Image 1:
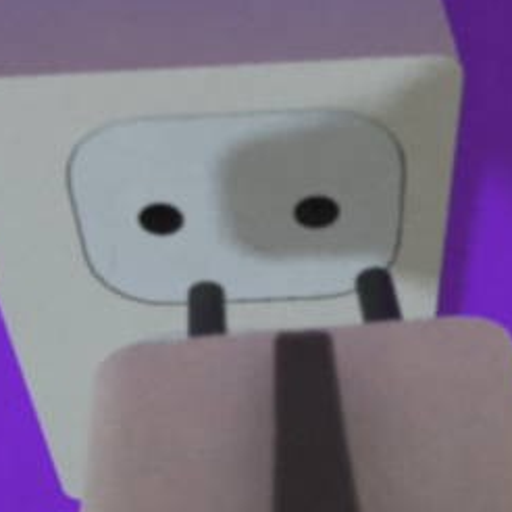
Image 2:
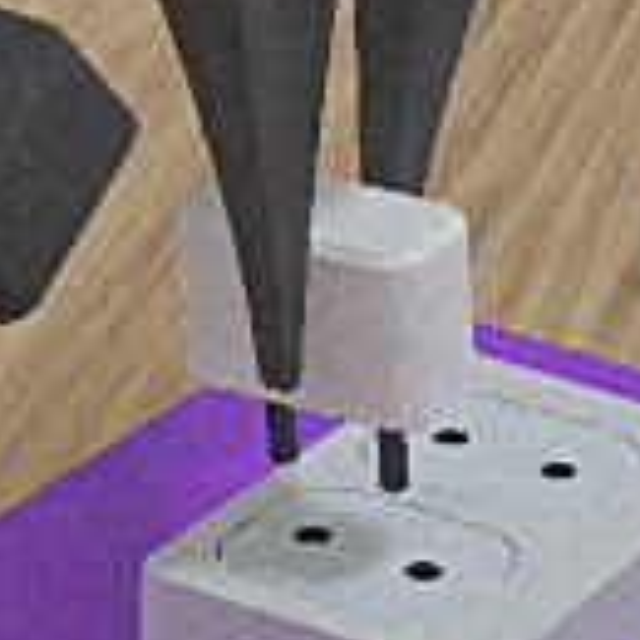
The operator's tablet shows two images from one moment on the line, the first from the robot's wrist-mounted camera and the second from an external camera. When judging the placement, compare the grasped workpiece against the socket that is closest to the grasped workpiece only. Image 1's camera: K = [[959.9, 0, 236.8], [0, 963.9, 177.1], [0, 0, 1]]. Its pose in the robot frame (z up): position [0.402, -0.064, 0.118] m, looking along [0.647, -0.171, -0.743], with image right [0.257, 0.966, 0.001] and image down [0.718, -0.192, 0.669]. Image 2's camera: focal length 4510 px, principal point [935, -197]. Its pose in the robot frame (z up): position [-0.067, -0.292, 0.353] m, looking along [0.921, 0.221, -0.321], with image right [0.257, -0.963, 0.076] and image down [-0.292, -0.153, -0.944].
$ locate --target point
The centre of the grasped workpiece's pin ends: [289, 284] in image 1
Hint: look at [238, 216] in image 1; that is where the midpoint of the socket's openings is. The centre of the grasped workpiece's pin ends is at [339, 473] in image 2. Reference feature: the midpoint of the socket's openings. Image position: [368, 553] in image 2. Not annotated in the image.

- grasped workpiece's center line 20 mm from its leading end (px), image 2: [330, 351]
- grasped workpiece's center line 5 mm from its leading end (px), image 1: [293, 316]
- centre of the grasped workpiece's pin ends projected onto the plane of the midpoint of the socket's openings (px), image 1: [285, 217]

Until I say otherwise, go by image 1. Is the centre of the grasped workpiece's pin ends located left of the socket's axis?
no

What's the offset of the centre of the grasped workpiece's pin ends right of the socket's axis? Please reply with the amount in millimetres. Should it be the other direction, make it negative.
5.7

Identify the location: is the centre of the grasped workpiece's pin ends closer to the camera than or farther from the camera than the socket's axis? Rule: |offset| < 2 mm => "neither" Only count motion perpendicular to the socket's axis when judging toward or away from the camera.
neither
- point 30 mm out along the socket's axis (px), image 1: [239, 429]

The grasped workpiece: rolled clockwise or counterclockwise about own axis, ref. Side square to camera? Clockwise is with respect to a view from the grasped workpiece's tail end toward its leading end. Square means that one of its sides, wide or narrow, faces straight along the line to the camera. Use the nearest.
clockwise
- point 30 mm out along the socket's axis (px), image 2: [375, 366]
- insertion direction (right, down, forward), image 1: [0.00, -0.67, 0.74]
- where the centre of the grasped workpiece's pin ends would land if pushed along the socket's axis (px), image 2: [337, 540]
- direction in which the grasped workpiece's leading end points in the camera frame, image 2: [0.01, 0.93, 0.38]
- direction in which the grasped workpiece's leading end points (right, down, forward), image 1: [-0.05, -0.59, 0.80]

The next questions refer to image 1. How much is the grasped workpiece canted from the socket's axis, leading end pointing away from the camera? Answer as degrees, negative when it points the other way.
5

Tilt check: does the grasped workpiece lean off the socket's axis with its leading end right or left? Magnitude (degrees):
3 degrees left

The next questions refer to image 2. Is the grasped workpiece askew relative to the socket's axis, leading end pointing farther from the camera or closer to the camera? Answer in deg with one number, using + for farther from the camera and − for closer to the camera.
3
